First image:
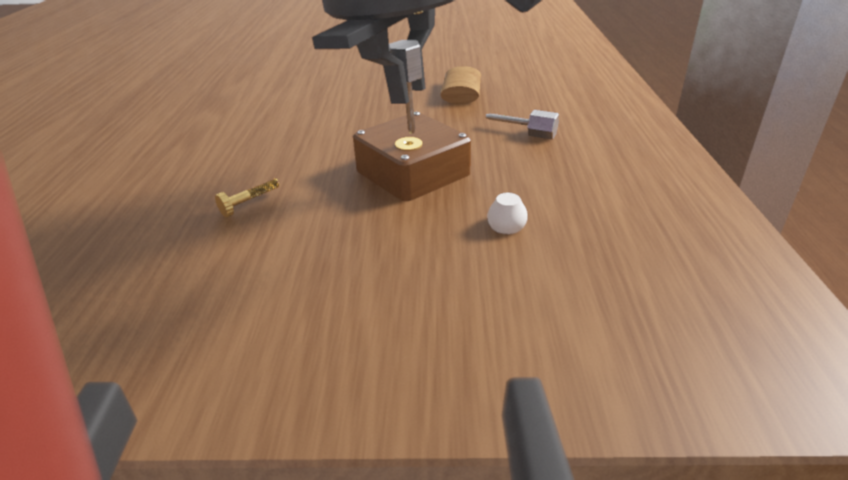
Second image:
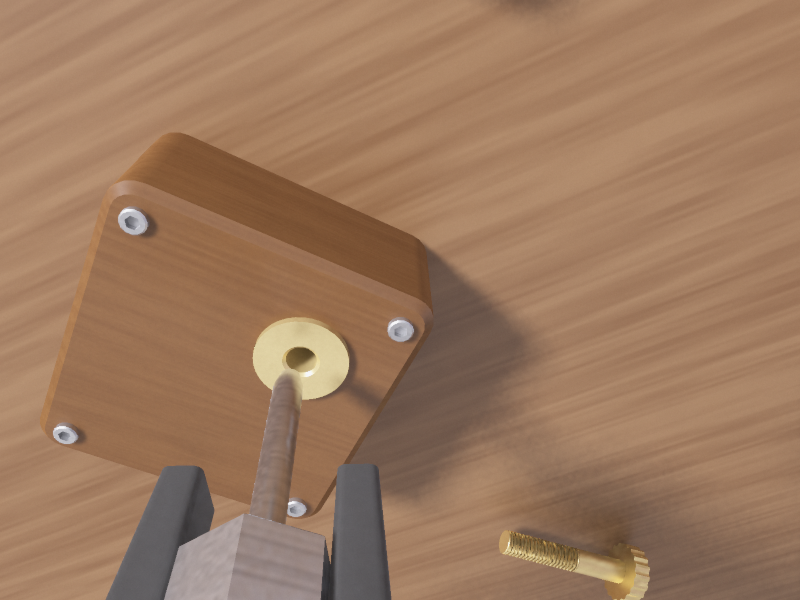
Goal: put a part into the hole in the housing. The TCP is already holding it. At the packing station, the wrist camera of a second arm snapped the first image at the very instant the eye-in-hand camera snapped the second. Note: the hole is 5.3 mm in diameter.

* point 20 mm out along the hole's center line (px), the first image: (407, 111)
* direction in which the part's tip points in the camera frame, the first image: [0.07, 0.81, 0.58]
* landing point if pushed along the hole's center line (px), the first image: (412, 143)
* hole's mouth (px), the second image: (301, 362)
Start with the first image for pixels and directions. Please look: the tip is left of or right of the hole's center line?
right
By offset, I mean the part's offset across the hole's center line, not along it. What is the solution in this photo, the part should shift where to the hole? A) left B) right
A
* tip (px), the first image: (411, 132)
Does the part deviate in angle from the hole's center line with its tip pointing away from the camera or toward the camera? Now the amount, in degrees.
0.2° away
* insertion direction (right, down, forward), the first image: [0.03, 0.82, 0.58]
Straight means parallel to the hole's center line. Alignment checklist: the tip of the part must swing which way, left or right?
left
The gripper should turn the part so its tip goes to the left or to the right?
So the tip goes to the left.
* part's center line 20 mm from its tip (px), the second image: (274, 472)
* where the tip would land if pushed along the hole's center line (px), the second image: (295, 351)
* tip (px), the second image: (290, 376)
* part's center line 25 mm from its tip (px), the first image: (408, 92)
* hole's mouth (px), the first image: (408, 143)
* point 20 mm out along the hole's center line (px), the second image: (285, 444)
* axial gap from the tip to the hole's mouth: 6.9 mm
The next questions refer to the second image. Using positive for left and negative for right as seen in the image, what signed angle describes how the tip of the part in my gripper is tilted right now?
1.7°
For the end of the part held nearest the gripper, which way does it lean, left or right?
right
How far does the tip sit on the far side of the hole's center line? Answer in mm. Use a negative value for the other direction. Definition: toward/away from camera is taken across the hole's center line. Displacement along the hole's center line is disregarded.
-1.9
